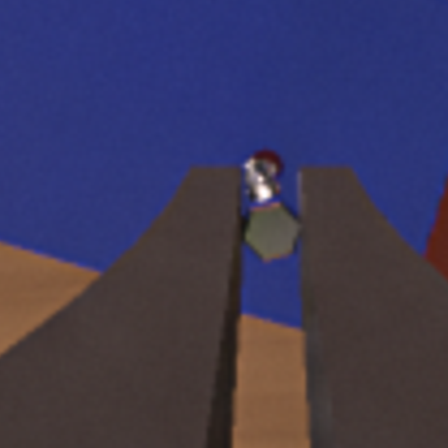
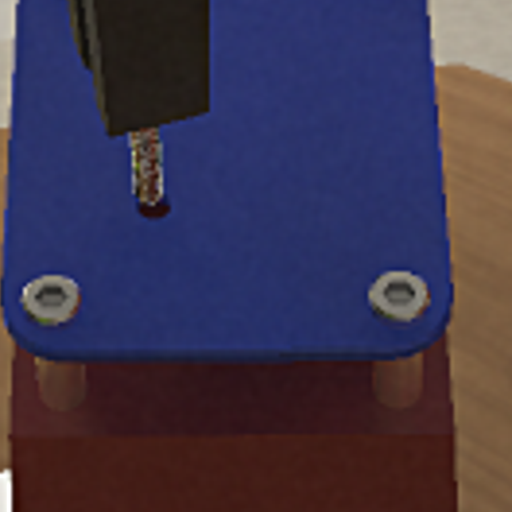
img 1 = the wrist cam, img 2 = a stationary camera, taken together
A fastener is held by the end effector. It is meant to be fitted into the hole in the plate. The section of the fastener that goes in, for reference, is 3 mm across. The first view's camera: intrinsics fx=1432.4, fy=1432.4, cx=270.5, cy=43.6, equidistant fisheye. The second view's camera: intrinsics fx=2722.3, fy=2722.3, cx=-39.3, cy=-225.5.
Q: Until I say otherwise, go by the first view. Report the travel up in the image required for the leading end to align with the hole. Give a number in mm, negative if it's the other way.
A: +0.3
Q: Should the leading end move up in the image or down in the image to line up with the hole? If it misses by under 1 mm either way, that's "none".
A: none
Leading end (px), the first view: (260, 172)
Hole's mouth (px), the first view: (265, 166)
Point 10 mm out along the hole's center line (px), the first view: (265, 188)
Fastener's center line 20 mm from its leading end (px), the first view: (269, 220)
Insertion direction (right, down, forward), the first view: [0.00, -0.12, 0.99]
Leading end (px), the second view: (148, 193)
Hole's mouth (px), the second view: (153, 205)
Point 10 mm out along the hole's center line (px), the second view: (148, 145)
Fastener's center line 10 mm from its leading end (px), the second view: (145, 137)
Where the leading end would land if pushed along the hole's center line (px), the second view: (149, 201)
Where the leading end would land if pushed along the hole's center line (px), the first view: (260, 169)
